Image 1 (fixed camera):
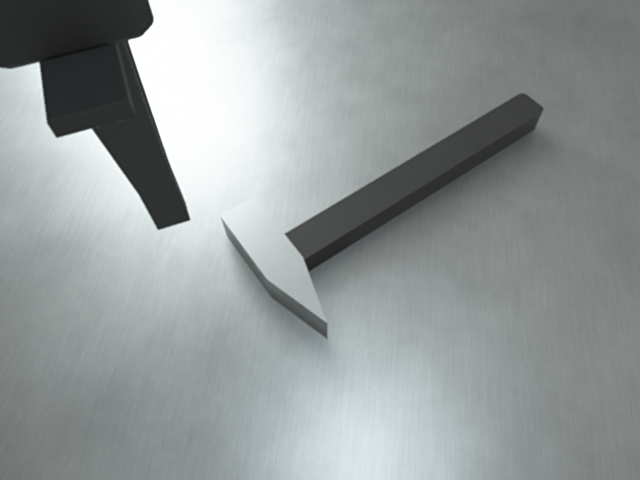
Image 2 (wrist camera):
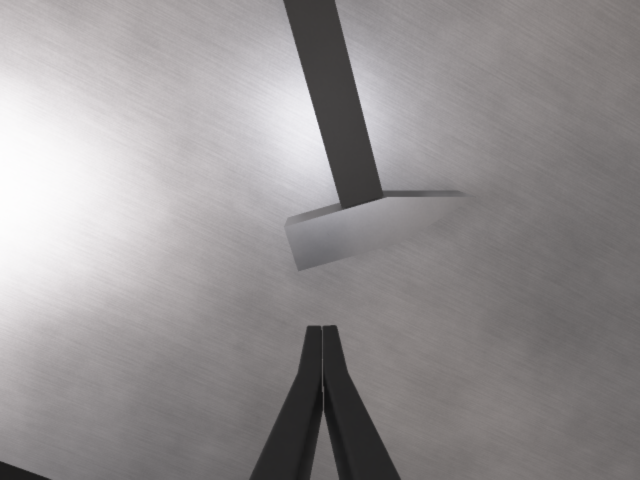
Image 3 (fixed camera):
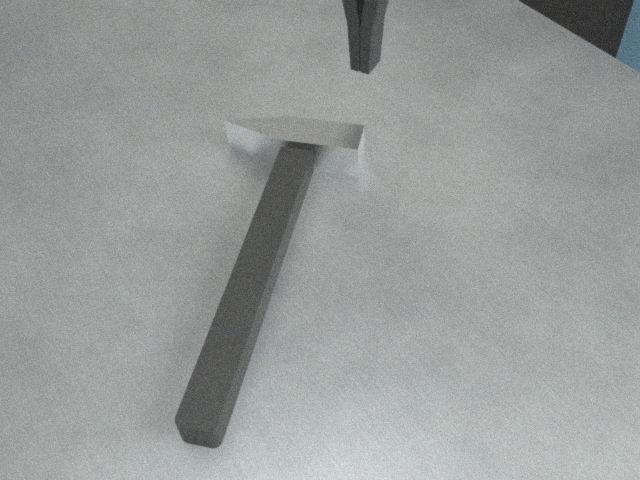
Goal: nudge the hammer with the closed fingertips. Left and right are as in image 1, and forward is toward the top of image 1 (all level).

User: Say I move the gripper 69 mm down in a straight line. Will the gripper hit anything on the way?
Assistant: Yes
